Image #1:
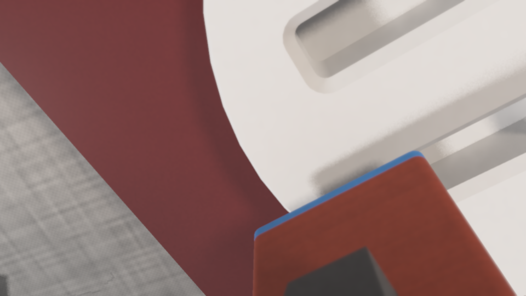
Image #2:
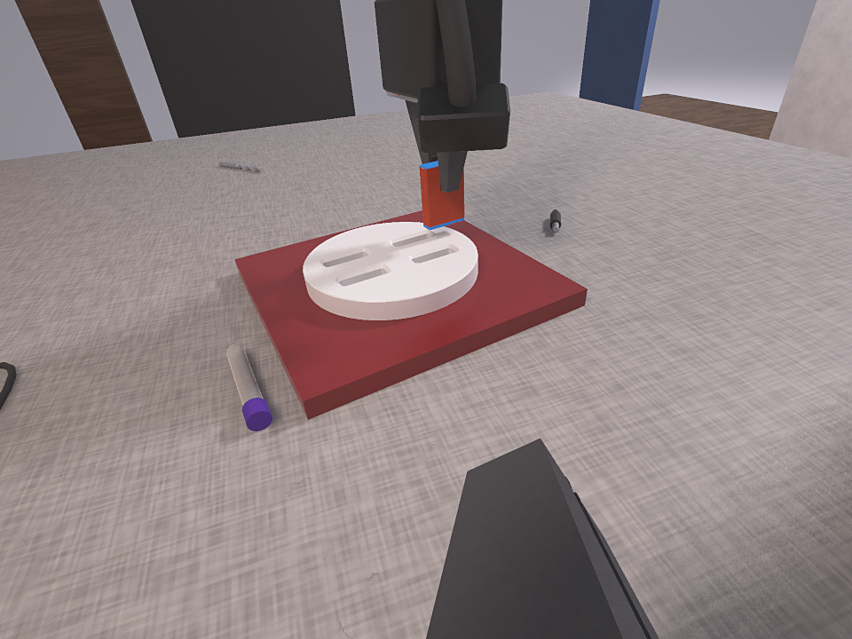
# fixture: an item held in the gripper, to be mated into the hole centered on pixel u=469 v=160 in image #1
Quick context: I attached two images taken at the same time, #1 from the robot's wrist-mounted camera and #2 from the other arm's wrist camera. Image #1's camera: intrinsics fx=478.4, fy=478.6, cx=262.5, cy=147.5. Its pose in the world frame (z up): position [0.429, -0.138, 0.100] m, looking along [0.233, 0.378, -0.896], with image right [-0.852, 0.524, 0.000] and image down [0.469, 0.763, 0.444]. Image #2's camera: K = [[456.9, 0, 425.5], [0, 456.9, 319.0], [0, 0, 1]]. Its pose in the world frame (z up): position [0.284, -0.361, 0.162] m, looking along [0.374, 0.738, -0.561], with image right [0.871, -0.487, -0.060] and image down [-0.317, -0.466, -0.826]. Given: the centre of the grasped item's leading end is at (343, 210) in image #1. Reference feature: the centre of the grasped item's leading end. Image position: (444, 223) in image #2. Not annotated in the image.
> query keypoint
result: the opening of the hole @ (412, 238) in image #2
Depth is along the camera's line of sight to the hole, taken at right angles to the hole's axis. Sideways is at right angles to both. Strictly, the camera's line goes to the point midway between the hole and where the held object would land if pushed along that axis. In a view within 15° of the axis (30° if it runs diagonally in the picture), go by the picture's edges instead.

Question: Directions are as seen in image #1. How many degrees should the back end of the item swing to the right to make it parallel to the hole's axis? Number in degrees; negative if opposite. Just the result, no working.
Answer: 0
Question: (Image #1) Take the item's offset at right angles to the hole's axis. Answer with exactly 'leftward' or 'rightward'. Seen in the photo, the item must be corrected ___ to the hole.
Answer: rightward
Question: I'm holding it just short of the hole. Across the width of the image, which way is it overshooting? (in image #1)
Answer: To the left.
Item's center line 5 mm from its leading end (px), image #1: (348, 228)
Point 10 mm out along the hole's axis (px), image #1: (494, 190)
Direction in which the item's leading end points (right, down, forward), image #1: [0.00, -0.44, 0.90]
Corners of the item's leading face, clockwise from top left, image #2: (424, 226), (458, 217), (464, 220), (429, 230)
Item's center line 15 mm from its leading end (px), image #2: (443, 203)
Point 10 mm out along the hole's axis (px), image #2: (411, 225)
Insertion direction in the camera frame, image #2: [0.06, 0.83, 0.56]
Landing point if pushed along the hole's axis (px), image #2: (444, 234)
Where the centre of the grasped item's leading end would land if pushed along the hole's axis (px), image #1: (337, 185)
